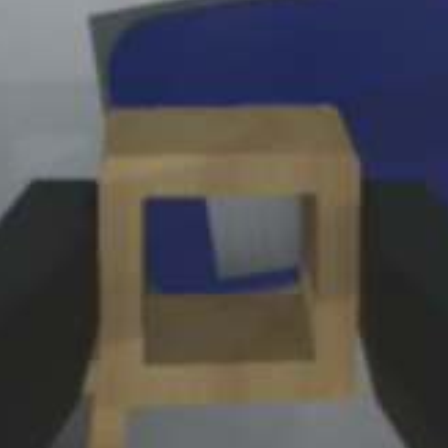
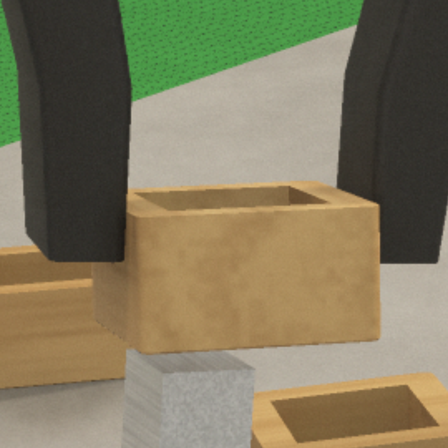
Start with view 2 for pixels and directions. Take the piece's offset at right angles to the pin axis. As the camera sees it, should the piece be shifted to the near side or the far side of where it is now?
the far side
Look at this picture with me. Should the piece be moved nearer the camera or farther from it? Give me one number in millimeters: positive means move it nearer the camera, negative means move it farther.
-1.2 mm
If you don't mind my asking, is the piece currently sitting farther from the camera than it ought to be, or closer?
closer
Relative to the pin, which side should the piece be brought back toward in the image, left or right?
Left
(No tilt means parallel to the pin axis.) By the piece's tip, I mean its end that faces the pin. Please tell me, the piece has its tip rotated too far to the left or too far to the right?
Too far to the right.
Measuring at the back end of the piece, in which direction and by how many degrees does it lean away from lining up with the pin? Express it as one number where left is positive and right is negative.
+4°
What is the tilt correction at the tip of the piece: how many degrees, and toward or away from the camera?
4° away from the camera
